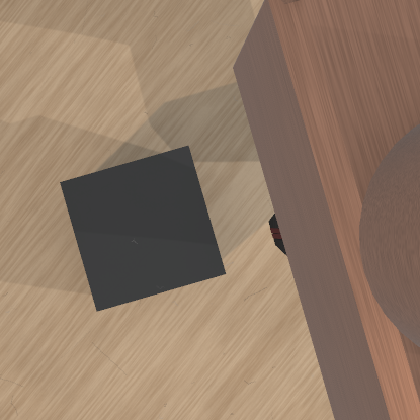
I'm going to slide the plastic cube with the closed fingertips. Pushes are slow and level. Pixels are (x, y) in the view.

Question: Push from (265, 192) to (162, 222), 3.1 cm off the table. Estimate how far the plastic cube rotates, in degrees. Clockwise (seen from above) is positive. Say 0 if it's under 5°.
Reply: 0
